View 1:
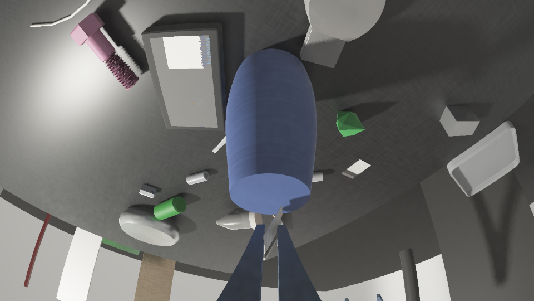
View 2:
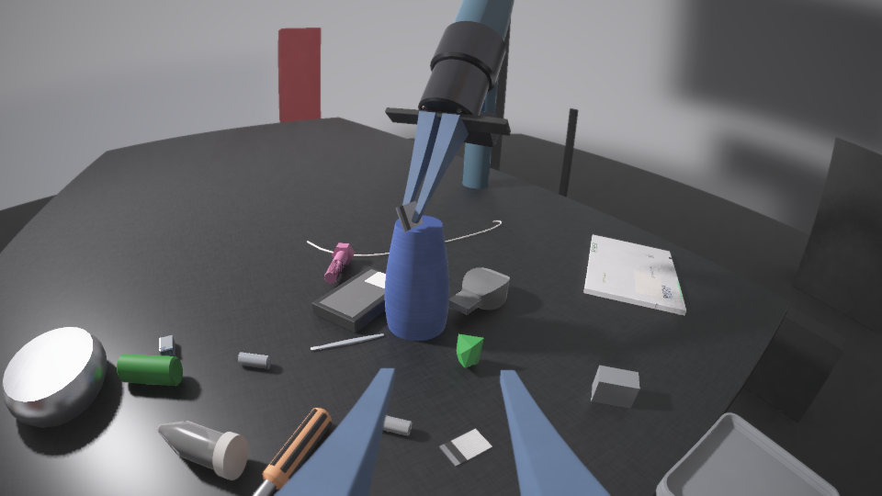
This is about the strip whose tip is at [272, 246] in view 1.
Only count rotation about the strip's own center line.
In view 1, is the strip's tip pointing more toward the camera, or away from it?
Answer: Away

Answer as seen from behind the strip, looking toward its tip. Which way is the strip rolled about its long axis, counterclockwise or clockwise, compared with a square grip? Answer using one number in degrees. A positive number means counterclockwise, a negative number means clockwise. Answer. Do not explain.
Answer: -26
